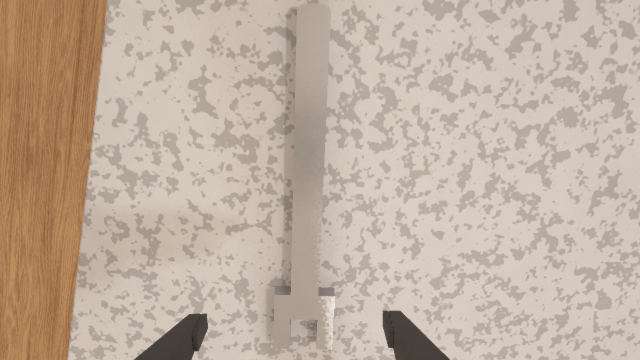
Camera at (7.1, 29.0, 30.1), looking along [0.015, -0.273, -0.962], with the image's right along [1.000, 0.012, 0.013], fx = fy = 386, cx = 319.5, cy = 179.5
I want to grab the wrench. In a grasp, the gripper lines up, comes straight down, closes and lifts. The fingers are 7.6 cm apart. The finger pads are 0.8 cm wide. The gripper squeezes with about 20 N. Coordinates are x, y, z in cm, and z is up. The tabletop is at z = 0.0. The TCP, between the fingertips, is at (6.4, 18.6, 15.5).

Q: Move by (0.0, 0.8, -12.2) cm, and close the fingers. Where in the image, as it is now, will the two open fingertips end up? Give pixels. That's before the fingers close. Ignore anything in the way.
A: (252, 207) and (355, 205)

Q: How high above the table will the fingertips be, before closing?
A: 3.3 cm

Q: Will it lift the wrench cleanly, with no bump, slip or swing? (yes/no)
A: no

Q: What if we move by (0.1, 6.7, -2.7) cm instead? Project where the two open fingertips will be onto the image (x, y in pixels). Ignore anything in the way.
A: (216, 156) and (383, 154)

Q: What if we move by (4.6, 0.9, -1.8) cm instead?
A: (314, 279) and (473, 277)
